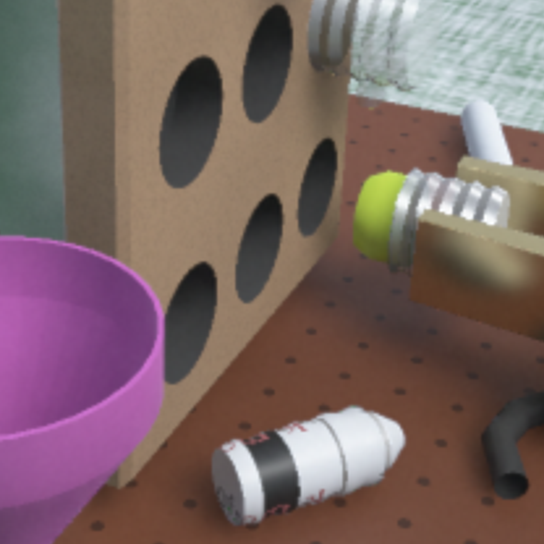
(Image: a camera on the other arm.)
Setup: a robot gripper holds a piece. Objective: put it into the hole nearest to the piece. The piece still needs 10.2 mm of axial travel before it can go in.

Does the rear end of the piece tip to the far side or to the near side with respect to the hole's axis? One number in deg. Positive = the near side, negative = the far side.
-2
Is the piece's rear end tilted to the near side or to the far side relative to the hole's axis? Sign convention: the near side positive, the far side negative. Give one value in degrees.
-2
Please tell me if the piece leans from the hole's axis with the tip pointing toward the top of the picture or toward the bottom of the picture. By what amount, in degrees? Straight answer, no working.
down, 1°
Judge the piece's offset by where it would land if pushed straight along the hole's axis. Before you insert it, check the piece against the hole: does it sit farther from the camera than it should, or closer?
Farther
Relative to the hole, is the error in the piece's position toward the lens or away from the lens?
Away from the lens
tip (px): [364, 211]
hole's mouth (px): [317, 187]
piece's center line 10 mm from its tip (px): [405, 221]
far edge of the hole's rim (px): [333, 191]
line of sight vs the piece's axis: 76°
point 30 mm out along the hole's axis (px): [441, 217]
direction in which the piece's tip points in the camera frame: [-0.92, -0.20, 0.34]
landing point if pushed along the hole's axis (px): [324, 201]
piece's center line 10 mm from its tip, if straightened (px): [404, 221]
